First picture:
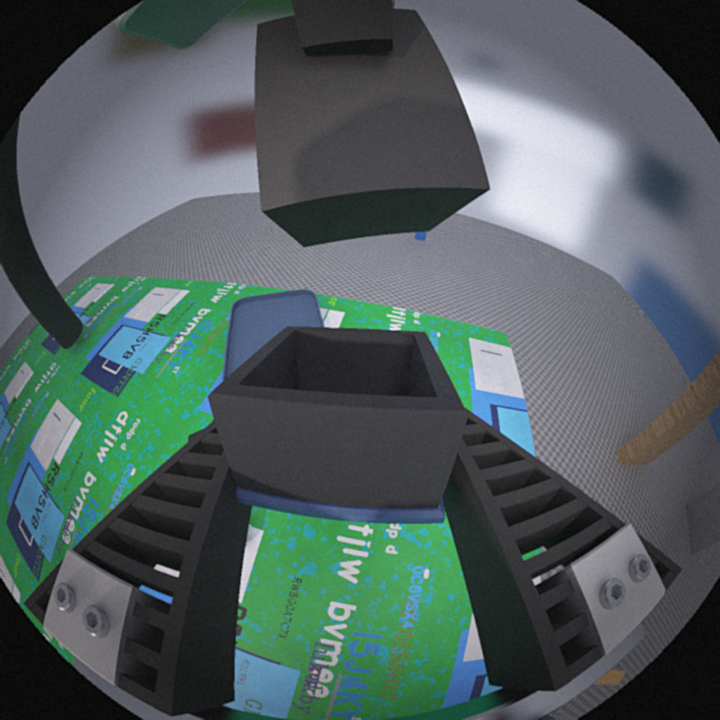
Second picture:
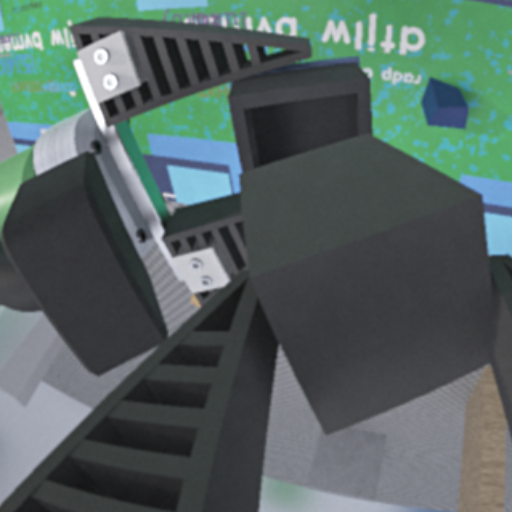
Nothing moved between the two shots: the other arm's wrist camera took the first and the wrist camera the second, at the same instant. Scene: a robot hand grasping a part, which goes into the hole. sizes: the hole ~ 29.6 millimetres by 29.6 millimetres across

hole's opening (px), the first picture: (345, 353)
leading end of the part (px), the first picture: (372, 220)
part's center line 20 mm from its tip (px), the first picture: (355, 128)
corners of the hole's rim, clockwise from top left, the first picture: (237, 384), (294, 329), (414, 334), (437, 397)
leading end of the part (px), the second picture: (321, 214)
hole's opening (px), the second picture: (306, 153)
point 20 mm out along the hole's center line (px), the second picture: (314, 187)
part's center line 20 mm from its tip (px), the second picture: (345, 252)
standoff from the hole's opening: 24.5 mm
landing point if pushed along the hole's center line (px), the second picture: (311, 167)
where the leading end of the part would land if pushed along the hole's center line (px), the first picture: (368, 353)

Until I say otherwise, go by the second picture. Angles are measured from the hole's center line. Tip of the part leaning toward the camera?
No

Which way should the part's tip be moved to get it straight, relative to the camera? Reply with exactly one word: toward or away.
toward

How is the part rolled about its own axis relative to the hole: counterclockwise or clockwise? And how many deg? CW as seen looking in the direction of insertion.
counterclockwise, 7 deg

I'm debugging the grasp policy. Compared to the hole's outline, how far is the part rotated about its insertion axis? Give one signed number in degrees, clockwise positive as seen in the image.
-7°

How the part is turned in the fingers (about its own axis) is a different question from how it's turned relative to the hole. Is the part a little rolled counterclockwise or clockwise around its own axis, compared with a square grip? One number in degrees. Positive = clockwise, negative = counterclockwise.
-10

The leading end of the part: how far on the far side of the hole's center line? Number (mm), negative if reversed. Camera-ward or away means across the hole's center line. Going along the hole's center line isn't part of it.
4.5
